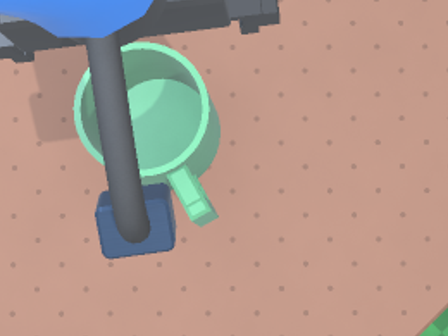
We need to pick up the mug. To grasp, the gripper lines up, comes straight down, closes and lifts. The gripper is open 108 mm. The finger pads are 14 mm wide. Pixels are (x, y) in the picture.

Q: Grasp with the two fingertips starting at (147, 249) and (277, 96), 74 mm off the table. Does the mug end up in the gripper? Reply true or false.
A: true
